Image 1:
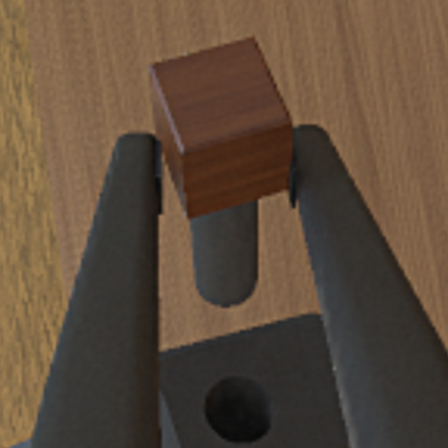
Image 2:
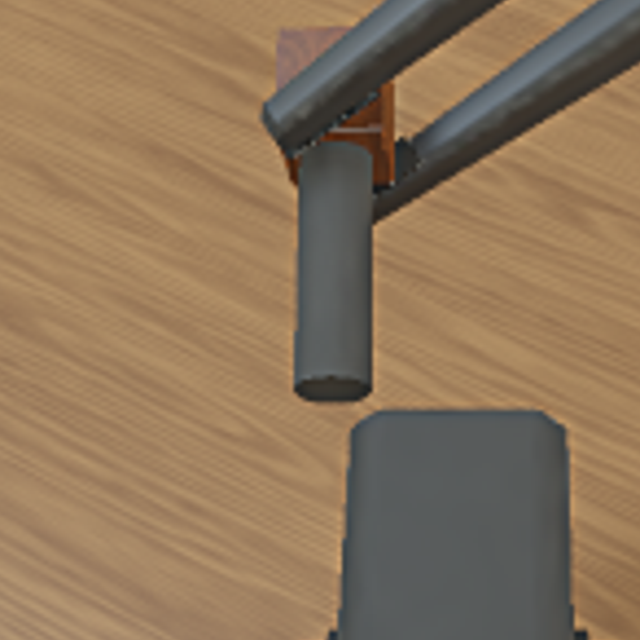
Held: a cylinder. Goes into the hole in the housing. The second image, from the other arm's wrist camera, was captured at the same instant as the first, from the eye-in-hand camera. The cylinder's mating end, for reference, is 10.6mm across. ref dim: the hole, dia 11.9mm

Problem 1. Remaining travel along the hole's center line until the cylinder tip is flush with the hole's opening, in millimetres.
10.8 mm
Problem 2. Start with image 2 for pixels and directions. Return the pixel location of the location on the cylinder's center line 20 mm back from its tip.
(334, 258)
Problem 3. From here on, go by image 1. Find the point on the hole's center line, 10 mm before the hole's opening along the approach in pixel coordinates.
(248, 384)
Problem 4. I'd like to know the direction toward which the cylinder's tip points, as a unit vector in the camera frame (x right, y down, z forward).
[0.05, 0.59, 0.80]
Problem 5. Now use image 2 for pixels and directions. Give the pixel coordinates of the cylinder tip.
(332, 390)
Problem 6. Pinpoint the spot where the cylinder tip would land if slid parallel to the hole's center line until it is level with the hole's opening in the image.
(327, 461)
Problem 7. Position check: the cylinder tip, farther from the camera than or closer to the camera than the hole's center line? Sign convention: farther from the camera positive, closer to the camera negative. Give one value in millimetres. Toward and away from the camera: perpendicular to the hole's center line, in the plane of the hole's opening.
4.2
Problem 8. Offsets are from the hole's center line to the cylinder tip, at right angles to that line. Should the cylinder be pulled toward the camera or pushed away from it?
pulled
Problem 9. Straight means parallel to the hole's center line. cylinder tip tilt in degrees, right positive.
2
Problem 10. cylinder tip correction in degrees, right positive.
-2
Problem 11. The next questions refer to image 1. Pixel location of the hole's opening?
(239, 409)
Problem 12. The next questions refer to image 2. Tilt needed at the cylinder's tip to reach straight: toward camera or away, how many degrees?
Toward, 9°
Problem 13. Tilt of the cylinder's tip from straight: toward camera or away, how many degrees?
Away, 9°
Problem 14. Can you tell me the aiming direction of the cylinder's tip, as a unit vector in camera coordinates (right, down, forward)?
[0.03, 0.93, -0.37]
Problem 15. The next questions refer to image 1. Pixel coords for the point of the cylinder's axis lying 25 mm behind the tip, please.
(223, 201)
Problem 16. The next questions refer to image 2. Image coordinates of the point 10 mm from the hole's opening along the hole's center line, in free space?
(468, 385)
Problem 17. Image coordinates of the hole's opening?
(468, 452)
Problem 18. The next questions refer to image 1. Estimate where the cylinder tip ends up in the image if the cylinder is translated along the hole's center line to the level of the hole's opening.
(217, 308)
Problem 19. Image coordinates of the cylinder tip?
(226, 278)
